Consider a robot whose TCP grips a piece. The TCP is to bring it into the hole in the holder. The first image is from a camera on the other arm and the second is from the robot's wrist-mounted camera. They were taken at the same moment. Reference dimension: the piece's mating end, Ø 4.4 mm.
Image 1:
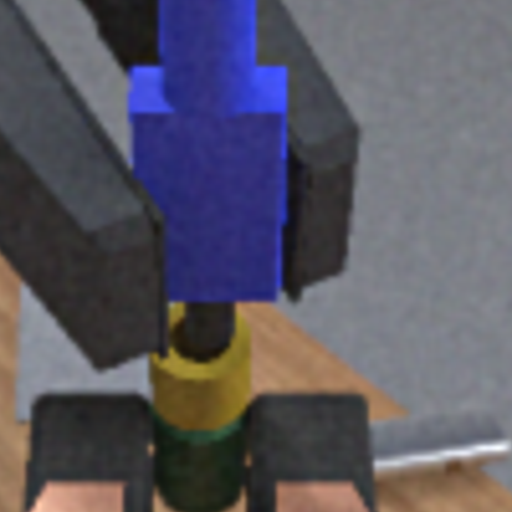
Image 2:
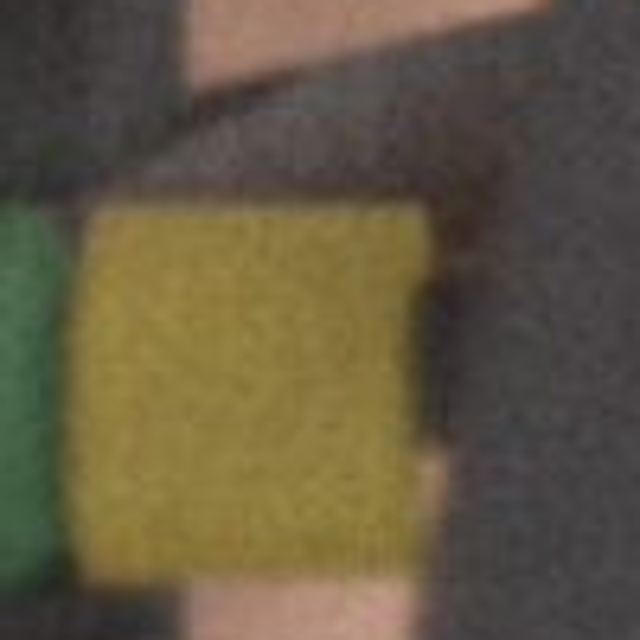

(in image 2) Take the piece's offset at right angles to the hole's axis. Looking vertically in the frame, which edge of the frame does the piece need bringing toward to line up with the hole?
The bottom edge
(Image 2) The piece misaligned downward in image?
No
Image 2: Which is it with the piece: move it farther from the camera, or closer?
Move it farther from the camera, 1.0 mm.
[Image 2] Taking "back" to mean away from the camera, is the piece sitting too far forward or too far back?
too far forward
